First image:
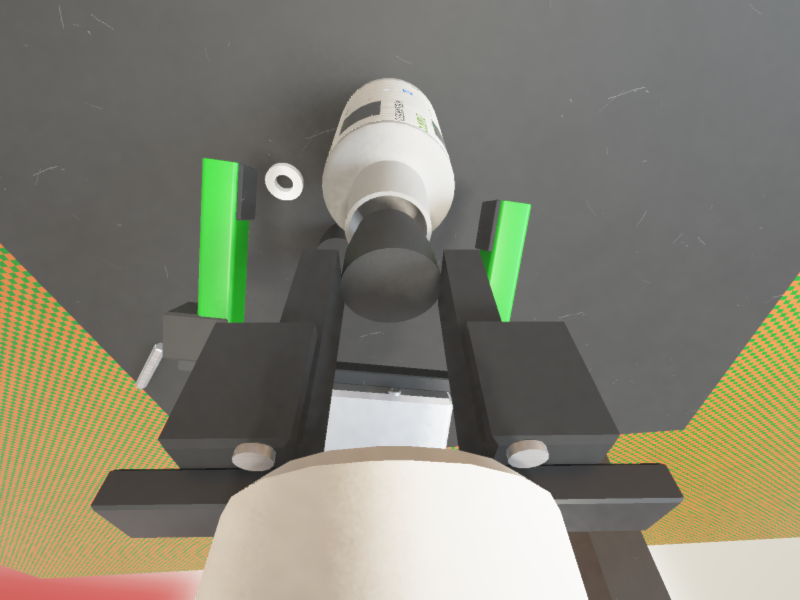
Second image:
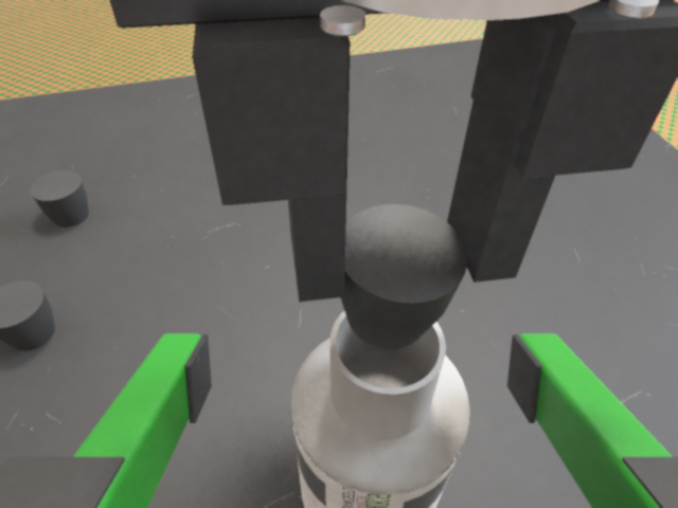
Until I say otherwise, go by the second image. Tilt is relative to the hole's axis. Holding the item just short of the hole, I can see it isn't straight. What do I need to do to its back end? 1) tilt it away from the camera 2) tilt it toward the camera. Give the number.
1

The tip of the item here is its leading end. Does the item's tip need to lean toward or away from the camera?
It needs to lean toward the camera.

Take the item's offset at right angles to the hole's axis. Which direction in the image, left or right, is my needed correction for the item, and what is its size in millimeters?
Right, 1 mm

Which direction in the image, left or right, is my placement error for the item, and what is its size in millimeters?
Left, 1 mm

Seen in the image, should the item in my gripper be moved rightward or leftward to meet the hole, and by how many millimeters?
Rightward, 1 mm

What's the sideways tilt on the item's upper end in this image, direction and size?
Right, 4°

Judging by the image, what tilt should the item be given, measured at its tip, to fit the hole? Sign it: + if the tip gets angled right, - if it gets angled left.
4°

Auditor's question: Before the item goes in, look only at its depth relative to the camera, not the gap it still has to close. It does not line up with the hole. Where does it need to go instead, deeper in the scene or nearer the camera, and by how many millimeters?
Nearer the camera, 3 mm

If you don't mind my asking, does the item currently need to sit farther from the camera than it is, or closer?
closer
